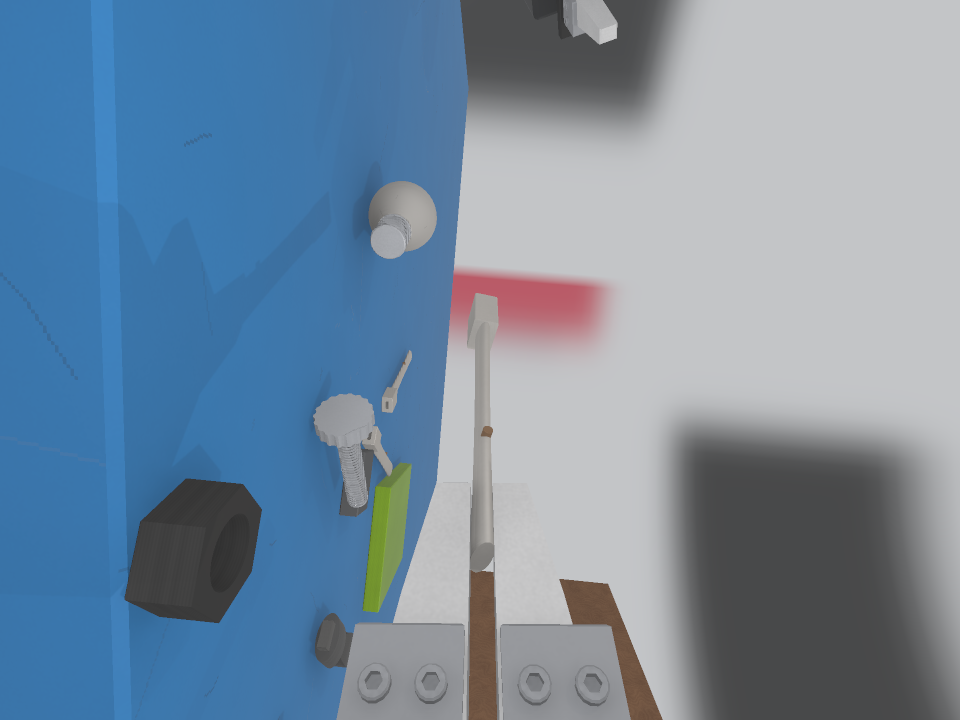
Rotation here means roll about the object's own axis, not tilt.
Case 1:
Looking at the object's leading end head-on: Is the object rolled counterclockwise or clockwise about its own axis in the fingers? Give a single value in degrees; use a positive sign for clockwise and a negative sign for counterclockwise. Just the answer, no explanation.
-14
